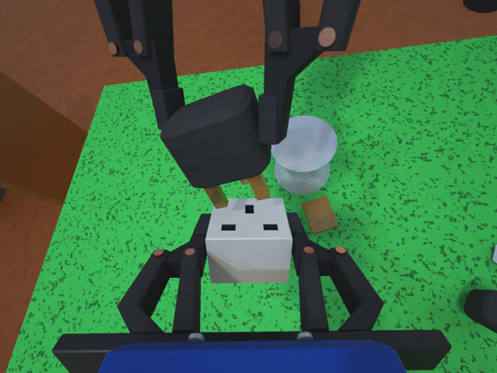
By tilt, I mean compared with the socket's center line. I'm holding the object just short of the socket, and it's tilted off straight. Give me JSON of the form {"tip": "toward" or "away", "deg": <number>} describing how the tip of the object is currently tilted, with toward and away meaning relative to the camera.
{"tip": "away", "deg": 9.1}
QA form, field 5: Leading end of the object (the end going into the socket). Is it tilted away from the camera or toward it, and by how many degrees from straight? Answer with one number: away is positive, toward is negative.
9.1°
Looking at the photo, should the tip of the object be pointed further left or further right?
It should be pointed further left.
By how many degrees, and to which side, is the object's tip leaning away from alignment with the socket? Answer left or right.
19.7 degrees, right
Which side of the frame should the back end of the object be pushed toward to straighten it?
Right
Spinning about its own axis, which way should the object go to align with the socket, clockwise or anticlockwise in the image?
It should go anticlockwise.
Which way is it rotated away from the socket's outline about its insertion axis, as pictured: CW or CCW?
CW
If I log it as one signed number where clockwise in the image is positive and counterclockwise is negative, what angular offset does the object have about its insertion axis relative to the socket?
7.7°
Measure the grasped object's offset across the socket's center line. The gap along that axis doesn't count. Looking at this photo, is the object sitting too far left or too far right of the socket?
It's sitting too far left.
